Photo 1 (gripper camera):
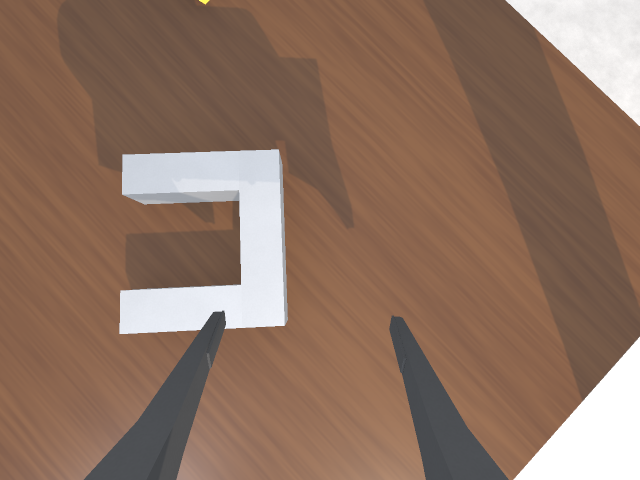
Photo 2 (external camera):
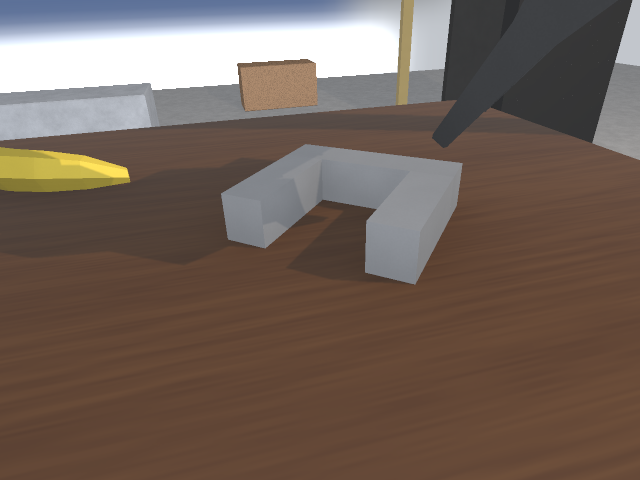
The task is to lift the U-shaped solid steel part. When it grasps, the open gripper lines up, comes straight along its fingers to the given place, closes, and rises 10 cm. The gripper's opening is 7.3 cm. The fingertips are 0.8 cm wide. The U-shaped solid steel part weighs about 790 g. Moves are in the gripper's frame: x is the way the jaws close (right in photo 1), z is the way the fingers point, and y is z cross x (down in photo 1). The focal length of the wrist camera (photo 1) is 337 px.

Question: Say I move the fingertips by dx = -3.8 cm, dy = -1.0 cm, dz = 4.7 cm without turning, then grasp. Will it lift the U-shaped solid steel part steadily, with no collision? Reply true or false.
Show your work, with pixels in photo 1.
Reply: Open fingertips: (174, 241) and (308, 246)
Their height above the table: 0.8 cm
Way in: clear.
The fingers overlap it by 2.2 cm from their tips.
Width at the pads: 2.0 cm
Once gripped, the pads press on it head-on.
Weight: about 790 g
Center of mass: (221, 240)
The pads can hold that.
Answer: true
